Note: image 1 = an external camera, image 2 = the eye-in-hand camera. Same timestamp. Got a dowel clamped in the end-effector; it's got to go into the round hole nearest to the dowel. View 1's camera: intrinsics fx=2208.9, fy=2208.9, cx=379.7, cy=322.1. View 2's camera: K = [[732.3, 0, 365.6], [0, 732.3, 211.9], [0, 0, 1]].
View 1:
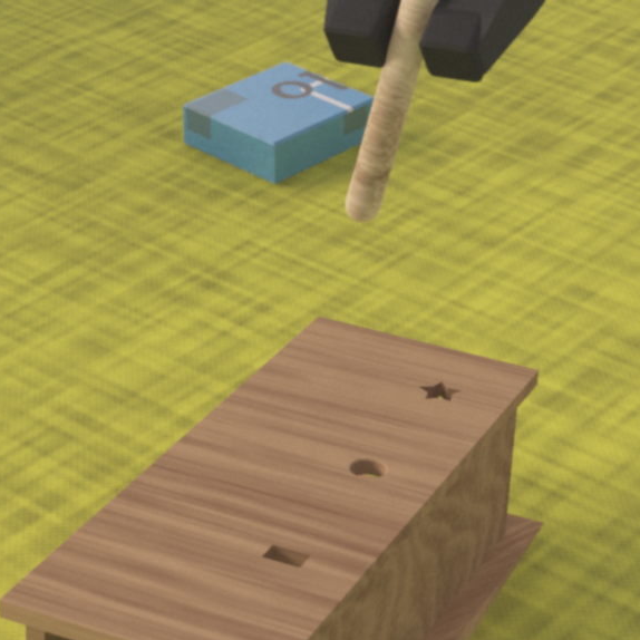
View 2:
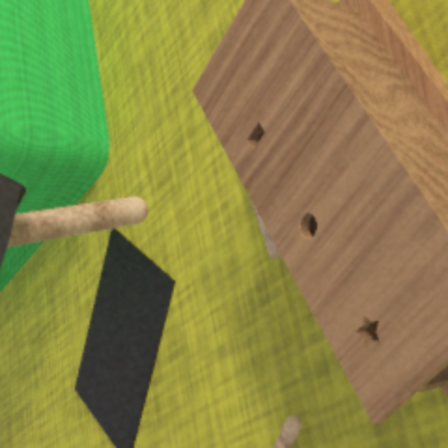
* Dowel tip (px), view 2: (146, 208)
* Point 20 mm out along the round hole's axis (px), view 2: (236, 226)
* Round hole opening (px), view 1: (368, 468)
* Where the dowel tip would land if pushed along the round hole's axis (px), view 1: (344, 468)
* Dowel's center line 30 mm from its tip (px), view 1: (412, 28)
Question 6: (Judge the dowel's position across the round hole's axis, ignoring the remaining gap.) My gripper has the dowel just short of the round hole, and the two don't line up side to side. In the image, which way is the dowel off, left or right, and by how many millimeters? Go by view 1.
Left, 4 mm
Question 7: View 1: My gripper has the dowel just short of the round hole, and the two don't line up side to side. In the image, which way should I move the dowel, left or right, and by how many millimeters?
Right, 4 mm
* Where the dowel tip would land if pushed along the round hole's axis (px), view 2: (311, 210)
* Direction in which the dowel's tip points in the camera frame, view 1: [-0.25, 0.86, 0.45]
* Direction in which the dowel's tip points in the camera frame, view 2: [0.75, -0.16, 0.64]
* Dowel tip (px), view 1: (358, 219)
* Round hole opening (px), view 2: (308, 226)
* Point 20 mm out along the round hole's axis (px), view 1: (375, 350)
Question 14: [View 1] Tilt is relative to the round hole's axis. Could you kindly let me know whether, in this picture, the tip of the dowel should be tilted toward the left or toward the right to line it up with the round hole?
The tip should be tilted toward the right.
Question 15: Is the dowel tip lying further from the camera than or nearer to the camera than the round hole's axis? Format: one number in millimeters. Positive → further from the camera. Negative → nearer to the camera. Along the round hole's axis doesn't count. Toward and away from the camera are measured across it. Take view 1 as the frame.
-1
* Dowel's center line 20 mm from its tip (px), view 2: (33, 227)
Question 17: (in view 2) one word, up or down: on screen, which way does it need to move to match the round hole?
down
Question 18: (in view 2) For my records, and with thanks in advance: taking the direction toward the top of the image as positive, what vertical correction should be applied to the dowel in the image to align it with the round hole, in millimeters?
-4 mm
